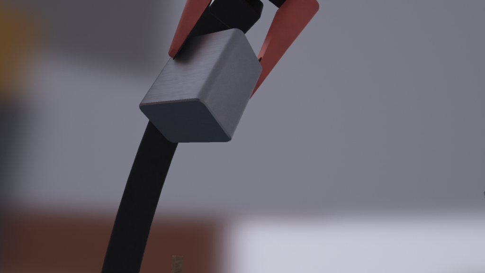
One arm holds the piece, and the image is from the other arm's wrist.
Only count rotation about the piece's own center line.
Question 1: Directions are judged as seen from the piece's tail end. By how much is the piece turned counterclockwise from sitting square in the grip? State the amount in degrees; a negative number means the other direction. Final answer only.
31
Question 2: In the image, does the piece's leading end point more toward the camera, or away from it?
Toward
